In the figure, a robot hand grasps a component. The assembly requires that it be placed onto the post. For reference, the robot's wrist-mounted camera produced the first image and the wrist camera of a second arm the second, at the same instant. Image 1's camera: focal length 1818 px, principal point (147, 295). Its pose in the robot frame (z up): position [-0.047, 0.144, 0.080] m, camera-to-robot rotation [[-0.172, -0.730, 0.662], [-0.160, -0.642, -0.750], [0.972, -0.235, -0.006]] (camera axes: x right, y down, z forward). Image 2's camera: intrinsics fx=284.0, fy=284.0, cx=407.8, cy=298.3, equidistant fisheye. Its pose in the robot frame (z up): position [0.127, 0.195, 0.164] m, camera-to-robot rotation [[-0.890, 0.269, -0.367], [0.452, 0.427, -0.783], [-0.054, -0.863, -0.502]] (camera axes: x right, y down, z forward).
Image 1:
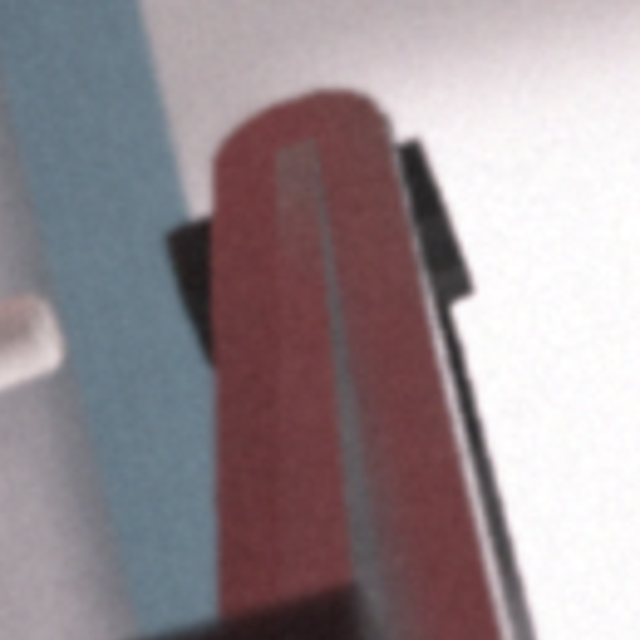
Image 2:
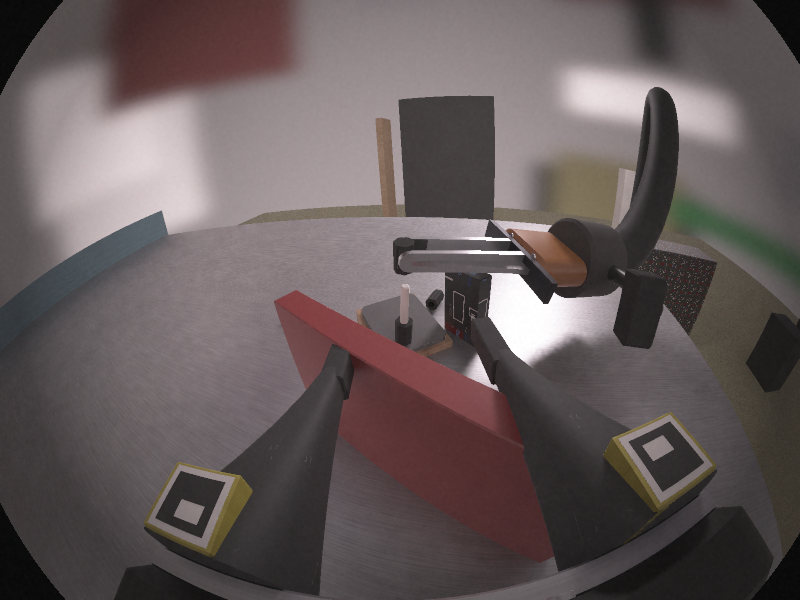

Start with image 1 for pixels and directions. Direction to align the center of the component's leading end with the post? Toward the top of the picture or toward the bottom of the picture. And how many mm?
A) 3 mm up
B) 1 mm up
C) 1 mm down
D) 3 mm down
A
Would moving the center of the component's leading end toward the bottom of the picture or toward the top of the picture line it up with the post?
Up
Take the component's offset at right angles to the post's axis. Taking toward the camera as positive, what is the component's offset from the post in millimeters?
-2 mm
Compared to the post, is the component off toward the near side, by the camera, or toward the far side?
Toward the far side, 2 mm.
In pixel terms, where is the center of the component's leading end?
(193, 307)
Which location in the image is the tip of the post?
(51, 327)
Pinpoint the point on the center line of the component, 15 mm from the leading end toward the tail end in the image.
(364, 244)
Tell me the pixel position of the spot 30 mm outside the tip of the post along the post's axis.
(394, 199)
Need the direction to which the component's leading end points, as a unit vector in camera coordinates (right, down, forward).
[-0.93, 0.34, 0.14]
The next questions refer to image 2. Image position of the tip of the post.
(404, 285)
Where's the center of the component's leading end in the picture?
(403, 269)
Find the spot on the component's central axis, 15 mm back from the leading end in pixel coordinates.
(403, 251)
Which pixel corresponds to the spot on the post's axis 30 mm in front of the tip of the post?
(405, 249)
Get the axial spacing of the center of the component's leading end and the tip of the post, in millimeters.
11 mm
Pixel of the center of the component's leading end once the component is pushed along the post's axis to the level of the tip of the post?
(403, 283)
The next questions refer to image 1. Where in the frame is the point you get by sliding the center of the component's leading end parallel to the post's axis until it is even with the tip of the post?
(67, 353)
